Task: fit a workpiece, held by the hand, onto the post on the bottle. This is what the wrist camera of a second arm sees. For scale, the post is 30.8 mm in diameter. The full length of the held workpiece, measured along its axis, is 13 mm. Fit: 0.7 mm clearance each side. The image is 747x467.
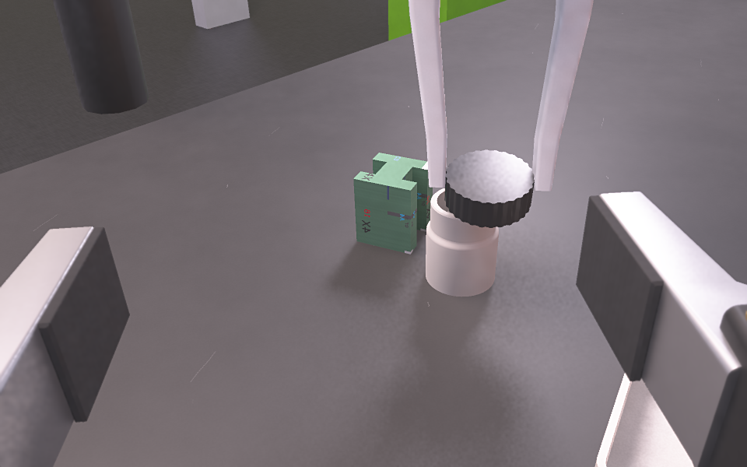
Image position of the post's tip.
(464, 201)
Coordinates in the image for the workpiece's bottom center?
(487, 199)
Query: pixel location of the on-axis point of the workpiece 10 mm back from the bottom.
(489, 181)
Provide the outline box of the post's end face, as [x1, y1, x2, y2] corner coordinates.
[432, 185, 496, 218]
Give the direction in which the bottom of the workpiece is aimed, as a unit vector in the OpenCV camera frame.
[0.04, 0.74, 0.67]
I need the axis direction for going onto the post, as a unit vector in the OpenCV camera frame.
[0.03, 0.83, 0.56]
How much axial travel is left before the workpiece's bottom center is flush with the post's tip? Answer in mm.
7.1 mm
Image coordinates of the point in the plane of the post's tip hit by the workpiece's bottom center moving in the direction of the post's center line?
(486, 213)
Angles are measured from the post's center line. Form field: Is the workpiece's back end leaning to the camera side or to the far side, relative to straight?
The back end leans 8° to the camera side.
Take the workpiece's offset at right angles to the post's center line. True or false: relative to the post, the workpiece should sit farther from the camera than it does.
True
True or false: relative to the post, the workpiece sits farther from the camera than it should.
False
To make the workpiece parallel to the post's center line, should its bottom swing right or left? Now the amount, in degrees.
right, 1 deg
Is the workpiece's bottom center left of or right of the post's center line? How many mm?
right, 10.4 mm
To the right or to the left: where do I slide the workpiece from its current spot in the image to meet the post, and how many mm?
To the left, 10.4 mm
